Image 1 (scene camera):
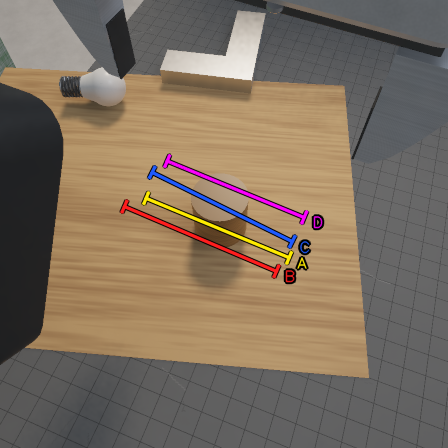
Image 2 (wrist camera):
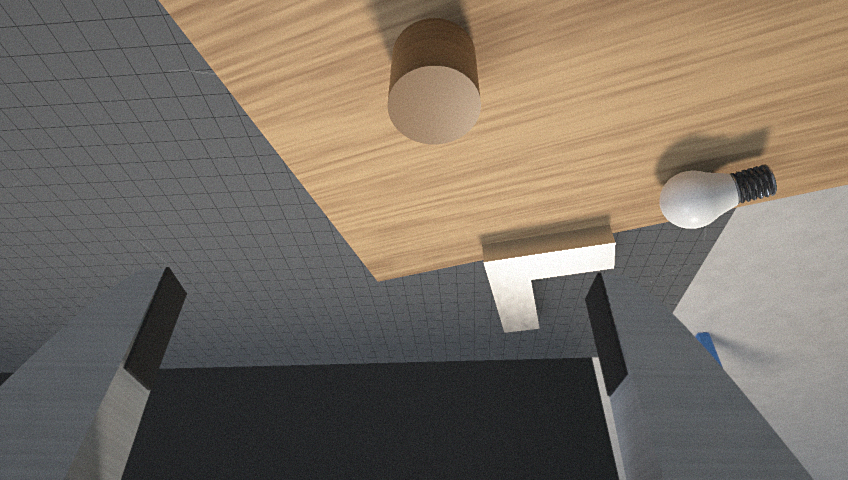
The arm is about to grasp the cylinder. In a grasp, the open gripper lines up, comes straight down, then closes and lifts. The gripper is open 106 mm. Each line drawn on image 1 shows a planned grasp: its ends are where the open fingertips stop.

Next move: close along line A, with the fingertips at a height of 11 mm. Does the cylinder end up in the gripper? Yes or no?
Yes
